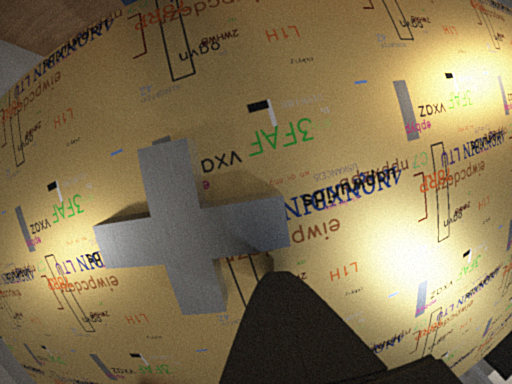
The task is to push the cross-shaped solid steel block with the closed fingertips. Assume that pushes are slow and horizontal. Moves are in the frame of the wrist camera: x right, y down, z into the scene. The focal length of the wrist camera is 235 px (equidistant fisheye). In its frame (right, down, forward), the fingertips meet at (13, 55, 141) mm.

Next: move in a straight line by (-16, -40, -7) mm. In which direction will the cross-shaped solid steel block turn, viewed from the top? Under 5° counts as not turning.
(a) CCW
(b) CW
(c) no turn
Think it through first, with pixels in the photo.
The push goes from (277, 279) to (250, 218).
In the photo, it goes mostly up.
The center of mass is at (185, 232).
The push's line passes right of the center of mass.
Pushing up, right of the center of mass, turns it counterclockwise.
Answer: a

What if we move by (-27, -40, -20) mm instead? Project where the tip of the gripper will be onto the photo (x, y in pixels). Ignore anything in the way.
(230, 220)

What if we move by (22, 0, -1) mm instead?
(311, 278)

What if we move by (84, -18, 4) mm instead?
(392, 243)

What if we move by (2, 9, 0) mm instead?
(280, 292)
